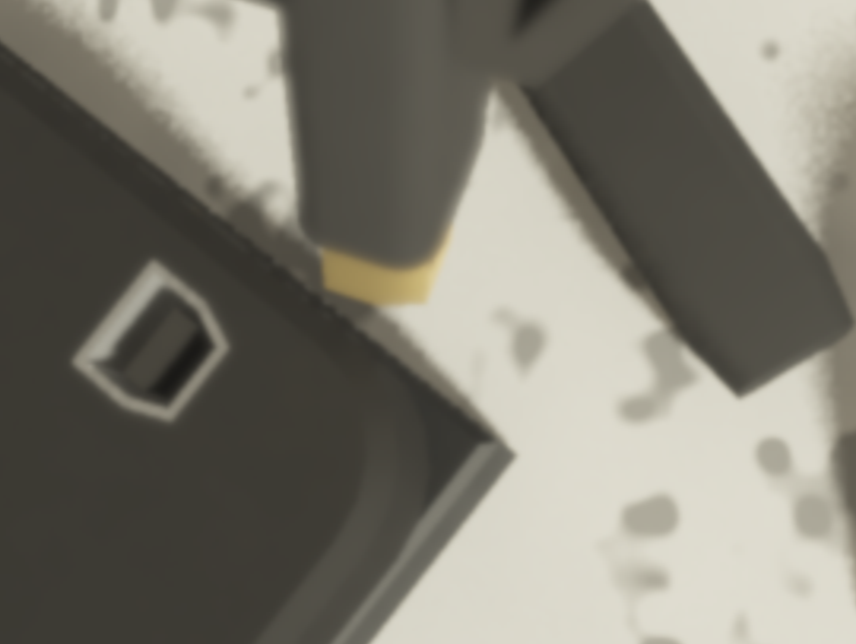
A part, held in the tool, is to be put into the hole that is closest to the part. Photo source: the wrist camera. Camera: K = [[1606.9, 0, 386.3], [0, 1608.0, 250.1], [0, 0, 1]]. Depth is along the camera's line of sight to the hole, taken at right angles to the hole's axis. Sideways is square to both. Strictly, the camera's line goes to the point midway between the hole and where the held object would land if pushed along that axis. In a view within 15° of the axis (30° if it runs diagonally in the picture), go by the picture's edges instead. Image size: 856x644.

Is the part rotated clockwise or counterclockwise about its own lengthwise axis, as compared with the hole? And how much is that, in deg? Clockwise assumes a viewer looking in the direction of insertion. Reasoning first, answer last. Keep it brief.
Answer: Across its tip, its midline runs from (344,242) to (439,272)
Matched to the hole, that would run from (354,228) to (430,287)
So it's rolled about 21° counterclockwise
So: Counterclockwise, 21 degrees

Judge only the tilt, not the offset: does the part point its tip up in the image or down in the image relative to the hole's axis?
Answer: Down

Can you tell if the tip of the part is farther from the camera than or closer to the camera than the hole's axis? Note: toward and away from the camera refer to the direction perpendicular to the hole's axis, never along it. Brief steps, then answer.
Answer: Tip at (391,257), hole at (155,347)
Gap along the axis ≈ 2.4 mm
Pushed straight in, it lands at (398,263)
Its miss has a component of 163.1 px closer to the camera
Scale that way ≈ 12.62 px/mm
Offset = 163.1 / 12.62 = 12.9 mm
So: Closer

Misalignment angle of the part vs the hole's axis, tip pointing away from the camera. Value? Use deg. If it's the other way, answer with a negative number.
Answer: 2
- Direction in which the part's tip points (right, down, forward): [0.00, 0.45, 0.89]
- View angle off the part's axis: 26 degrees
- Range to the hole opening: 12.3 cm
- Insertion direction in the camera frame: [0.21, 0.20, 0.96]
